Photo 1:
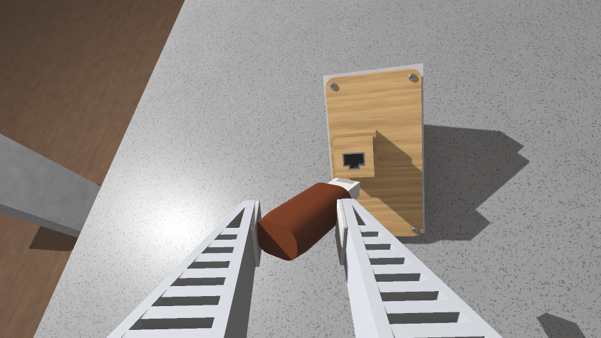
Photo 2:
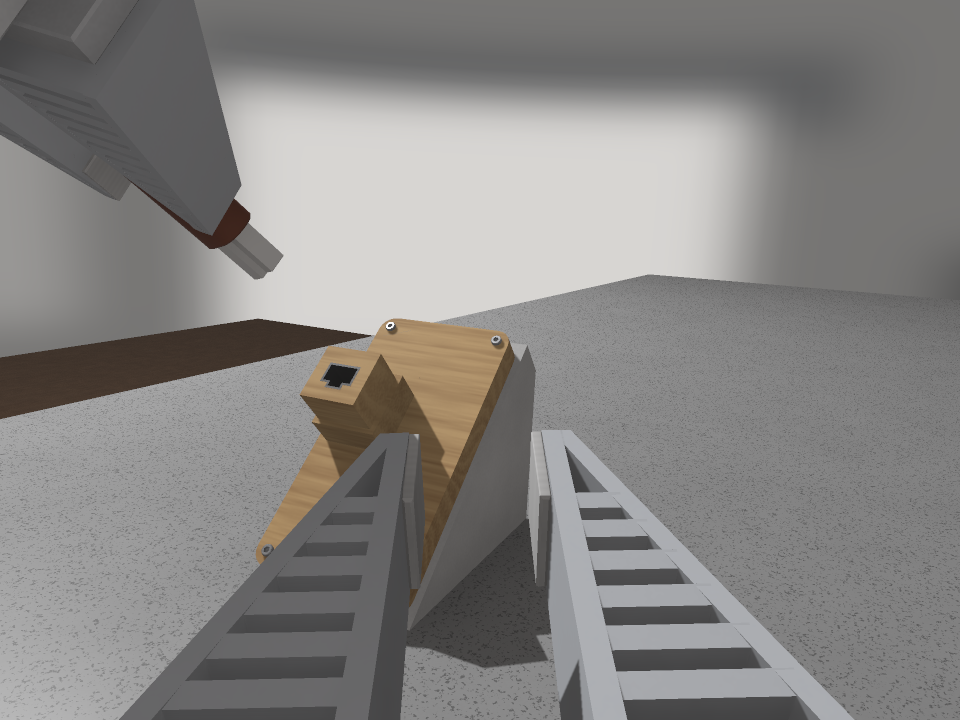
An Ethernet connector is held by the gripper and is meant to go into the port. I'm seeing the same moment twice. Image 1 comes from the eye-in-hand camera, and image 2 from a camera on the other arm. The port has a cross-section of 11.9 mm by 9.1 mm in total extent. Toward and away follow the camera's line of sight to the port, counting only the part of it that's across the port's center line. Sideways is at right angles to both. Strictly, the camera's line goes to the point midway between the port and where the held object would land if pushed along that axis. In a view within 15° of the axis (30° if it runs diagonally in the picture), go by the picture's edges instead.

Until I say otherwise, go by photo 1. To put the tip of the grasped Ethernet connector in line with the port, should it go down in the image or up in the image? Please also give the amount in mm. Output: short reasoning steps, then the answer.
Tip at (347, 186), port at (353, 159)
Gap along the axis ≈ 56.0 mm
Pushed straight in, it lands at (355, 158)
Its miss has a component of 0.7 px up in the image
Scale that way ≈ 1.58 px/mm
Offset = 0.7 / 1.58 = 0.4 mm
Final answer: down, 0.4 mm
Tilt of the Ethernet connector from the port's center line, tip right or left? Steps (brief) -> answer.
Tip at (347, 186)
50 mm back along its center line: (277, 238)
If it were straight, that would be at (333, 240)
The difference has a component of 58.6 px left
At about 3.27 px/mm, that's 58.6 / 3.27 = 17.9 mm
Its back end leans asin(17.9 / 50) = 21° that way, so its tip points right
Final answer: right
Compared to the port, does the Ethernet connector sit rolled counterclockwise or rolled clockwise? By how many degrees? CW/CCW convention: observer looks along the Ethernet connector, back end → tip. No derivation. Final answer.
clockwise, 5°
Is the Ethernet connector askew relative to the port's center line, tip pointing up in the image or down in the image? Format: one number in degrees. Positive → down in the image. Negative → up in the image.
-4
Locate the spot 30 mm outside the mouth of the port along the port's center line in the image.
(350, 172)
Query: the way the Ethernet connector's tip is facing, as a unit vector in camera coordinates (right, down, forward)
[0.56, -0.28, 0.78]
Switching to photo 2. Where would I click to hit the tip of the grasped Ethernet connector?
(268, 265)
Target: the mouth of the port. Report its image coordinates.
(340, 374)
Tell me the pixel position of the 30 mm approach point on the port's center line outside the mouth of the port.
(303, 321)
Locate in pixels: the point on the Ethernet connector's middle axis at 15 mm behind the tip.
(231, 232)
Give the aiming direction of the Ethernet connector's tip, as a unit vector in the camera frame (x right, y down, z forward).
[0.58, 0.59, 0.56]
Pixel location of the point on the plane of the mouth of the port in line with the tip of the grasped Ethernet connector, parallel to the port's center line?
(342, 373)
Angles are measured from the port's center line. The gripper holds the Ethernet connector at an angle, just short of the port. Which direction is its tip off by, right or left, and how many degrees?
Right, 14 degrees
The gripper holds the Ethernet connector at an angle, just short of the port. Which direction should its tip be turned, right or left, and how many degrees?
Left, 14 degrees
